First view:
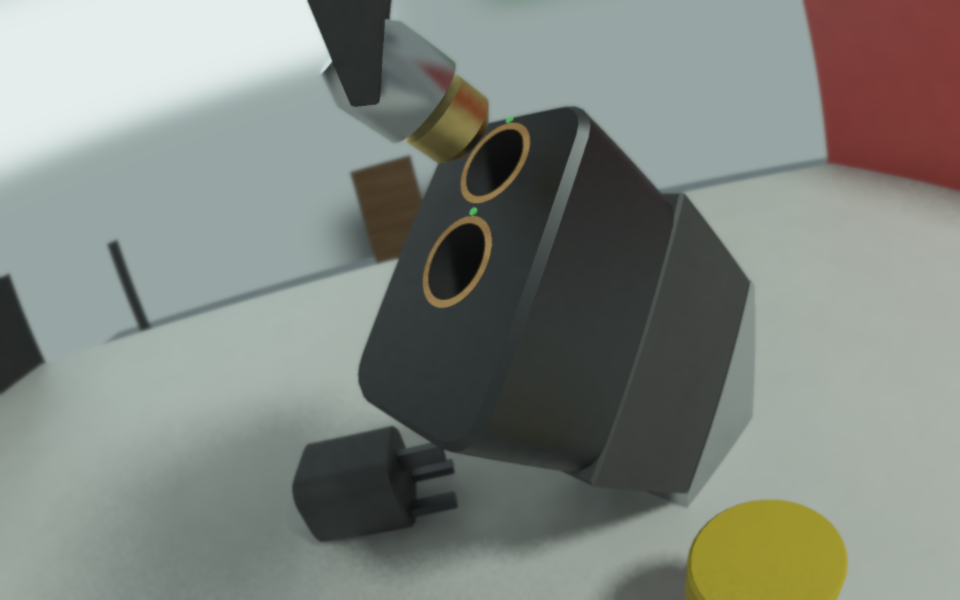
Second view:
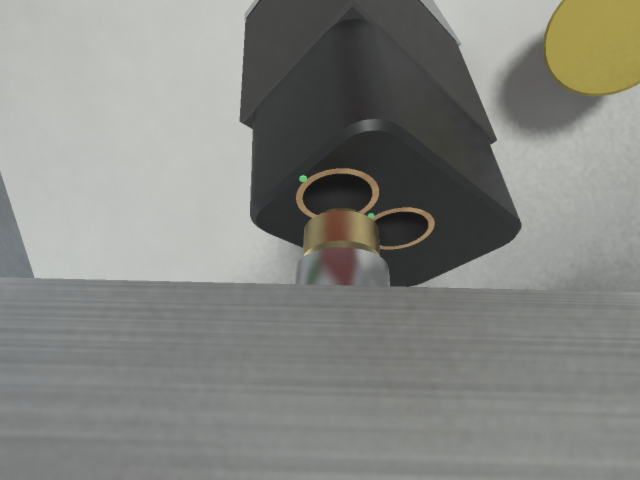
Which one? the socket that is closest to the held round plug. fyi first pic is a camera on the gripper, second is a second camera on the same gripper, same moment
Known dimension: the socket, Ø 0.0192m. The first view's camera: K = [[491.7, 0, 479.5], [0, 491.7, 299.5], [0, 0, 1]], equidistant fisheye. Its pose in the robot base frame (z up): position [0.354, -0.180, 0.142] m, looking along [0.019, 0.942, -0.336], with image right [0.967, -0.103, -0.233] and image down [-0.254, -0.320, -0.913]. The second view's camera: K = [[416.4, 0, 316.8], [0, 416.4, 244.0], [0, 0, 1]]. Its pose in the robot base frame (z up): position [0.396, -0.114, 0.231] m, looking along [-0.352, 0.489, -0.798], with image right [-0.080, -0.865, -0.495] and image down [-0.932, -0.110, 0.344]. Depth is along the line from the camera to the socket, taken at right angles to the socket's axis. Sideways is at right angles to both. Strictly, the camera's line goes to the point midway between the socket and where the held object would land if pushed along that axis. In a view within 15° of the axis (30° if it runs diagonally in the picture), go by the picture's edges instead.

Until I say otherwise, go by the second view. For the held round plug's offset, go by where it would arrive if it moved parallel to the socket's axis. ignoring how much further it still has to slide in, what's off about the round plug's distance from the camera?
it's too close

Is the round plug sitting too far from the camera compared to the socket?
No

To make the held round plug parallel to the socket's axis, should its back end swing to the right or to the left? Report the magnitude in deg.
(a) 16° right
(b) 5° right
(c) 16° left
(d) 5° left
b

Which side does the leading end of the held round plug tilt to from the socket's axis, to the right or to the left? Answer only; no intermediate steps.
right

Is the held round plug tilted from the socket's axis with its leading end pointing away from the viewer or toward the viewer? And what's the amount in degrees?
toward, 1°
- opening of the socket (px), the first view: (493, 161)
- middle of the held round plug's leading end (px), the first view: (468, 135)
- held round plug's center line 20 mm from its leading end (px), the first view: (399, 85)
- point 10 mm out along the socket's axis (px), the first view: (463, 140)
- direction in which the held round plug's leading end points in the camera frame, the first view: [0.72, 0.40, 0.56]
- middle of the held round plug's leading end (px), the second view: (341, 223)
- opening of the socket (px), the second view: (337, 197)
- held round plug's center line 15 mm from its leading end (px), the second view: (341, 275)
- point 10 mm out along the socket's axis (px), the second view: (340, 227)
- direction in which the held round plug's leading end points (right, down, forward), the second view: [0.03, -0.85, 0.52]
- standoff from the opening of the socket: 10.0 mm
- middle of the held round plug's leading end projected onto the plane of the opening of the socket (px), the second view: (337, 193)
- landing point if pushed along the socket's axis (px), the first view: (498, 157)
